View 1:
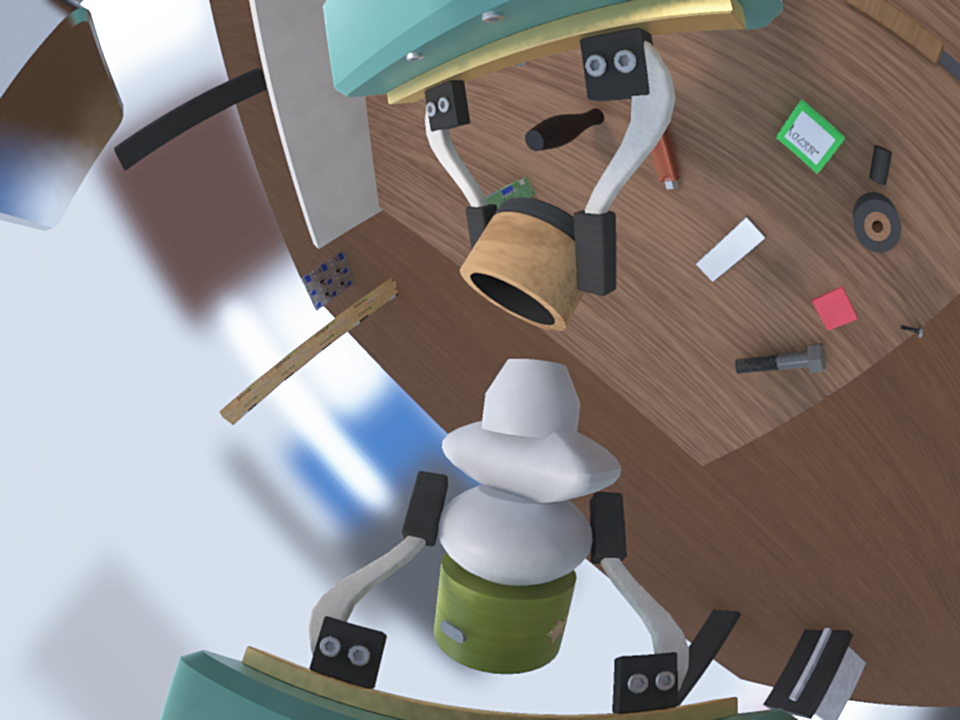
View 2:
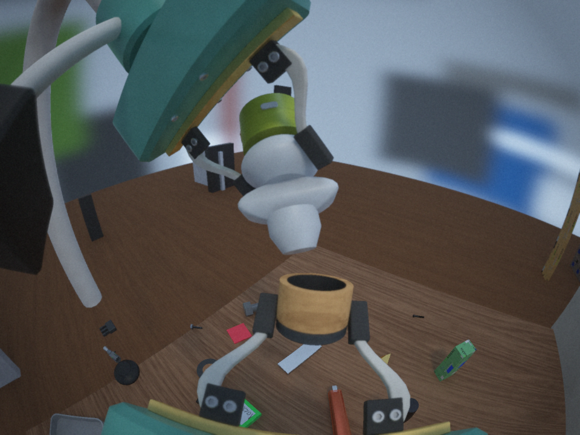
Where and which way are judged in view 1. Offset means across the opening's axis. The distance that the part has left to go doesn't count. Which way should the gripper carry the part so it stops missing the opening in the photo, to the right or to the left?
It should carry it to the left.
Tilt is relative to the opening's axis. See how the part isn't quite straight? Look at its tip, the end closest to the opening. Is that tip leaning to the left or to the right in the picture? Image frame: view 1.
Left
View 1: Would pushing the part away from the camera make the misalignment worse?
Yes
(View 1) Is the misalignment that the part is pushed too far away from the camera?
Yes
